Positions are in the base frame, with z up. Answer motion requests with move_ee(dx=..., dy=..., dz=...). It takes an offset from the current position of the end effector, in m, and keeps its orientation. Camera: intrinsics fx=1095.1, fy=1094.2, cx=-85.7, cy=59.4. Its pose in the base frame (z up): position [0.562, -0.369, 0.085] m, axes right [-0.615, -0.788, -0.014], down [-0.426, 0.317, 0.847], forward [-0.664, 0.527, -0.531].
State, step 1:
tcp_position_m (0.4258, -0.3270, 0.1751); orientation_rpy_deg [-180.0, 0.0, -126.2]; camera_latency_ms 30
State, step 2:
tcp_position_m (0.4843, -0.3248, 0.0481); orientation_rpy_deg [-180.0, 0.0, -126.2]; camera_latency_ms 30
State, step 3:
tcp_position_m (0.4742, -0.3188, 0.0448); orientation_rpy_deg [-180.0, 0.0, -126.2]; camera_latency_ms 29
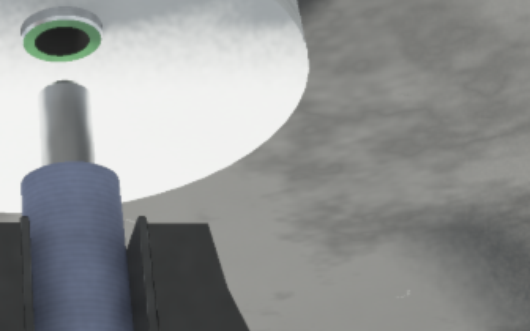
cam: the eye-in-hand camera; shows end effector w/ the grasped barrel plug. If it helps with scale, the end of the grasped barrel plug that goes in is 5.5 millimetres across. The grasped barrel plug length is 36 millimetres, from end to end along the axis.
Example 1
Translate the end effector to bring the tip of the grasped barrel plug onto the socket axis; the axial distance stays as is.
move_ee(dx=-0.0002, dy=-0.0001, dz=0.0000)
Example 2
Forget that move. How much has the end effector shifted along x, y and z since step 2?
(-0.0101, 0.0060, -0.0033)
